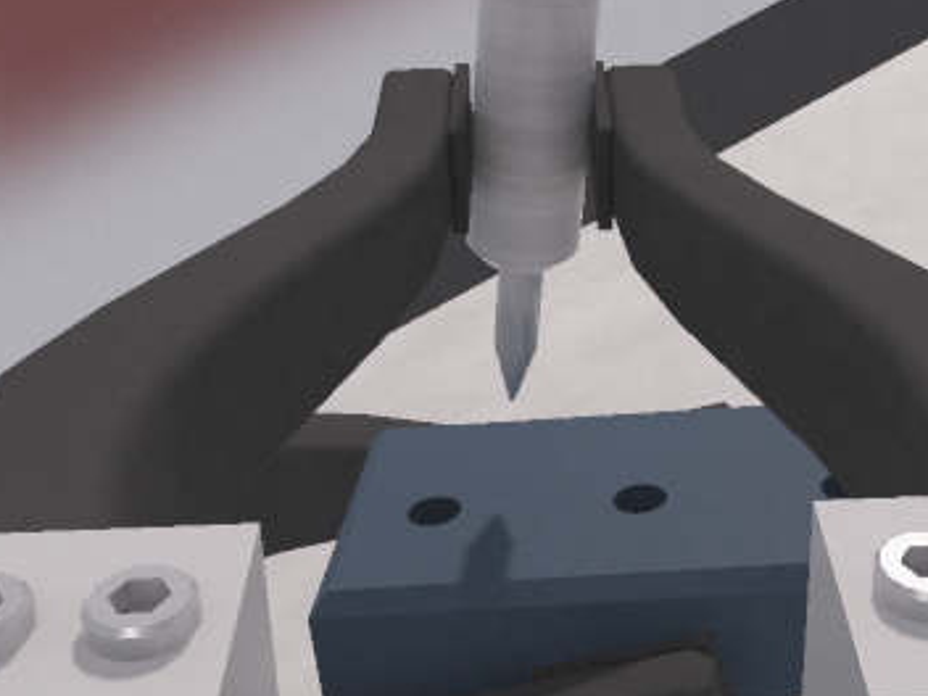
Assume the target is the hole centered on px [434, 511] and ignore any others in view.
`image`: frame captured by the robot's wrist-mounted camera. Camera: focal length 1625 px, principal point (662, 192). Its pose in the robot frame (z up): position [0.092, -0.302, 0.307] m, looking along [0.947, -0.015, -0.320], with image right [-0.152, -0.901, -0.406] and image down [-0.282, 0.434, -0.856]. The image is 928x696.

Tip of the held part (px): (511, 399)
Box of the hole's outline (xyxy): [407, 496, 461, 526]
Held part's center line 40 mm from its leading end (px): (534, 77)
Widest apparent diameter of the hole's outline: 55 px
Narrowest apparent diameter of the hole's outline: 28 px
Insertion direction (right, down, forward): [0.08, 0.93, 0.35]
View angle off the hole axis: 59°
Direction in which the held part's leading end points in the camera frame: [-0.10, 0.89, 0.45]
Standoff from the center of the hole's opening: 10 mm
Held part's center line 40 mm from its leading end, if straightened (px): (469, 63)
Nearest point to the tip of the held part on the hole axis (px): (422, 432)

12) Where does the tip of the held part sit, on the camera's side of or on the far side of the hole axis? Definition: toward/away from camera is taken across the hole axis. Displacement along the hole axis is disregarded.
Far side

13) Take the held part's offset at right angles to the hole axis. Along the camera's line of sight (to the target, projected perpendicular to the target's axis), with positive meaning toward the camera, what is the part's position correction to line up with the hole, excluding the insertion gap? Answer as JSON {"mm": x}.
{"mm": 5}

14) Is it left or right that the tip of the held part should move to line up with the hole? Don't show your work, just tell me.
Left

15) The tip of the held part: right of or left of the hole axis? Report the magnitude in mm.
Right, 10 mm

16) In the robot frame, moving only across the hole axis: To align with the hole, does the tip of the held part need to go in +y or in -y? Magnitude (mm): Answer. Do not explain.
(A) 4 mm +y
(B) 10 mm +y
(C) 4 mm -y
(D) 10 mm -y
B

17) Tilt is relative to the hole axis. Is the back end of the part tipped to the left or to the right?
right

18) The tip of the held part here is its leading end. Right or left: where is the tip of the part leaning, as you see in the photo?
left

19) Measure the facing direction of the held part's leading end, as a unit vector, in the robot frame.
[0.19, 0.47, -0.86]

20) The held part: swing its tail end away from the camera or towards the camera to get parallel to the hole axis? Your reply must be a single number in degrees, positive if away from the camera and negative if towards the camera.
8

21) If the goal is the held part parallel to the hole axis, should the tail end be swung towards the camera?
No

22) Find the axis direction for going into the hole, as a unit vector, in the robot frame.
[0.06, 0.33, -0.94]
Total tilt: 12°
